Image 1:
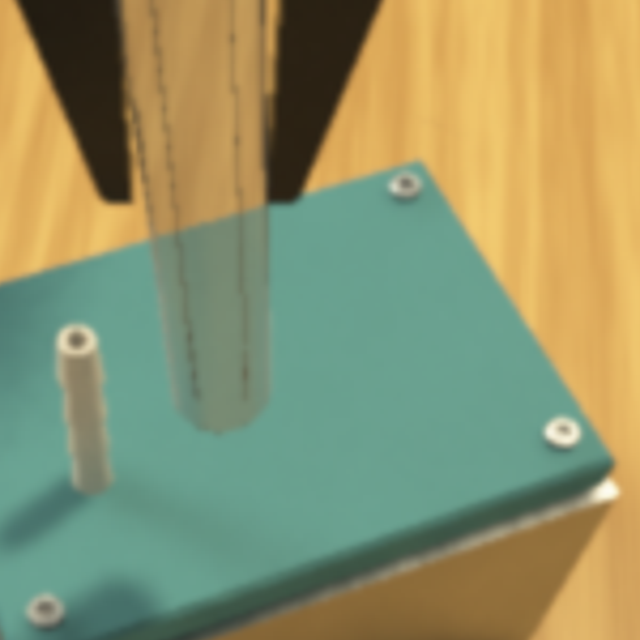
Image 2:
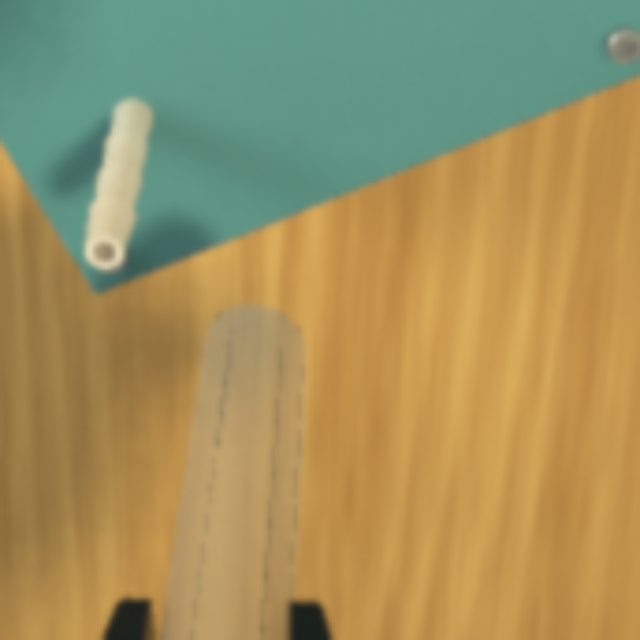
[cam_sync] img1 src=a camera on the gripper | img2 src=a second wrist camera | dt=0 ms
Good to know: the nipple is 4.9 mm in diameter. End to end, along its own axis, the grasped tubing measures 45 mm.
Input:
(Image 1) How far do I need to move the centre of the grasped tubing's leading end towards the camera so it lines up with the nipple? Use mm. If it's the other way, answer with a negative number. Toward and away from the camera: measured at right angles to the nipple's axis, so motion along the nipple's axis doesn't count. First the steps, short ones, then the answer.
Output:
Image 1: leading end at (221, 391), nipple at (77, 340)
Image 2: leading end at (256, 340), nipple at (104, 252)
Let g be the gap along the axis, d the offset away from image 1's camera, and s the offset to the right in image 1
s ≈ 14.4 mm
In image 1 it looks -5.6 mm out along the axis: 0.7 g + 0.71 d - 0.06 s = -5.6
In image 2 it looks 4.7 mm out along the axis: 0.67 g - 0.7 d - 0.24 s = 4.7
Solving: g = 2.6 mm, d = -9.2 mm
Final answer: -9.2

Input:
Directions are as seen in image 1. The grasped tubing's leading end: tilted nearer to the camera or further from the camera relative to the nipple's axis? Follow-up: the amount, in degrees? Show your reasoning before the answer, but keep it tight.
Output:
If it were straight, the grasped tubing would be seen about 42° from end-on
It's seen about 38° from end-on
Its back end leans 42 - 38 = 4° nearer to the camera, so its leading end points further from the camera
Final answer: Further, 4°

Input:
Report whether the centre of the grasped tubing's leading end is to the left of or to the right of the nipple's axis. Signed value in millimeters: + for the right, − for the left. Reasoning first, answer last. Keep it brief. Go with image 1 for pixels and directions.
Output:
Leading end at (221, 391), nipple at (77, 340)
Gap along the axis ≈ 2.6 mm
Pushed straight on, it lands at (220, 409)
Its miss has a component of 140.9 px to the right
Scale that way ≈ 9.76 px/mm
Offset = 140.9 / 9.76 = 14.4 mm
Final answer: 14.4

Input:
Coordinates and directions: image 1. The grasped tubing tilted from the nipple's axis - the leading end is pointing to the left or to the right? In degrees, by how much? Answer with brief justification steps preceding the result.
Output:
Leading end at (221, 391)
30 mm back along its center line: (200, 119)
If it were straight, that would be at (236, 95)
The difference has a component of 37.6 px to the left
At about 13.63 px/mm, that's 37.6 / 13.63 = 2.8 mm
Its back end leans asin(2.8 / 30) = 5° that way, so its leading end points to the right
Final answer: Right, 5°

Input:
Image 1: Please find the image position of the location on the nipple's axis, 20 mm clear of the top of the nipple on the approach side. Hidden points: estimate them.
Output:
(57, 162)

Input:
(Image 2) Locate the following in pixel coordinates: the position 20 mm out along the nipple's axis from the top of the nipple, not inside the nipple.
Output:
(63, 440)

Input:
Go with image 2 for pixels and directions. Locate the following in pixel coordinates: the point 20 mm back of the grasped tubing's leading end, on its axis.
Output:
(233, 568)

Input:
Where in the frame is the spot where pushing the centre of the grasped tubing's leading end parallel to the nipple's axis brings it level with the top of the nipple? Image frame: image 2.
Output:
(256, 319)

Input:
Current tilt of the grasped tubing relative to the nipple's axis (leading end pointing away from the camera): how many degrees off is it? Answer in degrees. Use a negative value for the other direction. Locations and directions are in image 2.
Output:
-5
